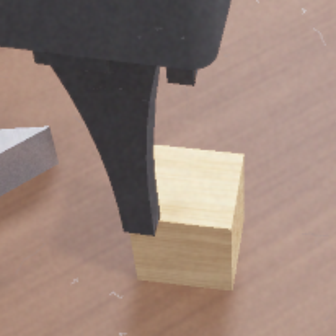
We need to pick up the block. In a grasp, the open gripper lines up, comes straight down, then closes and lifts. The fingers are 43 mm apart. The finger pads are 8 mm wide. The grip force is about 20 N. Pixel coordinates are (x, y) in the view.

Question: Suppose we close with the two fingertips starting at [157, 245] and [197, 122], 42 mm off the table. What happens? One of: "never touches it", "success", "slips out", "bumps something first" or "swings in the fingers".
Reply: never touches it
